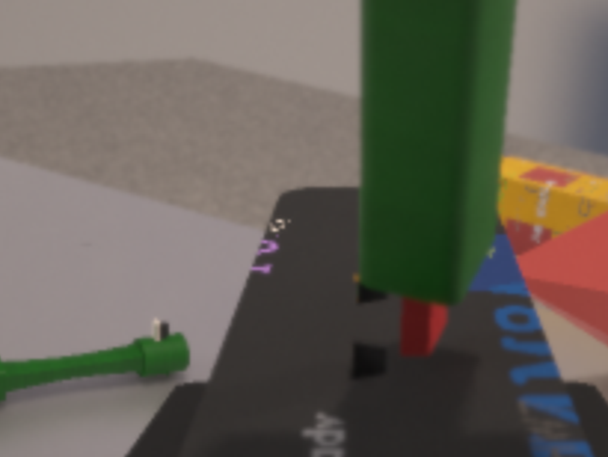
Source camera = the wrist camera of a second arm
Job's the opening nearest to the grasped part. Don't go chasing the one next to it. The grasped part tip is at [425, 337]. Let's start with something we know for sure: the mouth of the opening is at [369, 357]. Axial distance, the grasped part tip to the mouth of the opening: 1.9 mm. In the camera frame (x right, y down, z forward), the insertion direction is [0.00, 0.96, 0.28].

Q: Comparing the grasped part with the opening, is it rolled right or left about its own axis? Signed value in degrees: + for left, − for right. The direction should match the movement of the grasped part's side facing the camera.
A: 21.6
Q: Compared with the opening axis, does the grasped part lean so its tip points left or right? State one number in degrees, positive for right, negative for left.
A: -1.3
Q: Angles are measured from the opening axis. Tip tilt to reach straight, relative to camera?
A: 13.4° toward the camera.
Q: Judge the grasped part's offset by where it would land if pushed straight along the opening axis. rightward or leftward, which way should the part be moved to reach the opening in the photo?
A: leftward
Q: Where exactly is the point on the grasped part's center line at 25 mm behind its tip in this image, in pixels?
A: [440, 45]
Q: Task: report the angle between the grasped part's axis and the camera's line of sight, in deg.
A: 50.9°
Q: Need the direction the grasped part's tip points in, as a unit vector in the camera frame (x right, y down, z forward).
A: [-0.02, 0.87, 0.50]
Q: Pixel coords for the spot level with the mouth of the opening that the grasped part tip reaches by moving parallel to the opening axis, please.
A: [424, 358]
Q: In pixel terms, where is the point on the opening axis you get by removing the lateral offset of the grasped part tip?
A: [369, 337]
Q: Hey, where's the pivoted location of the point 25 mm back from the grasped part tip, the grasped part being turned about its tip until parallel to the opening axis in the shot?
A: [429, 25]
